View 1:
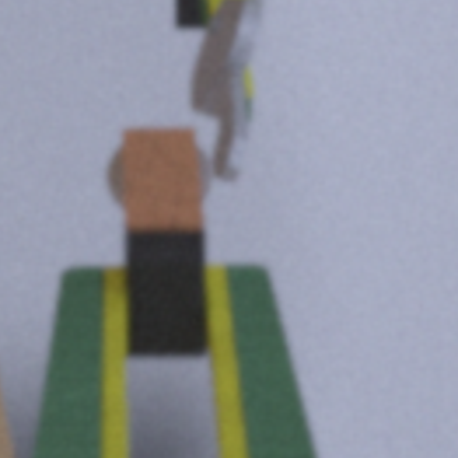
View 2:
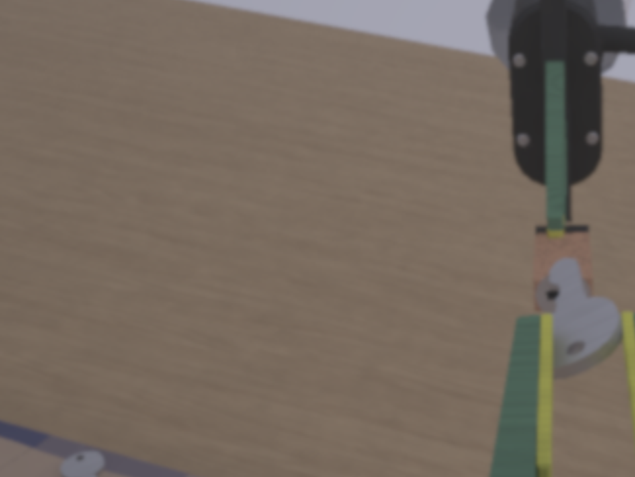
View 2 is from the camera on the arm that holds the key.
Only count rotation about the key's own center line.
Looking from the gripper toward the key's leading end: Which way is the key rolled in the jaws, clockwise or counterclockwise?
counterclockwise

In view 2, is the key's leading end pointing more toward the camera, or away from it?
away

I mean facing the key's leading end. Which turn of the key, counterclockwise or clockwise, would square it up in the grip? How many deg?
23° counterclockwise
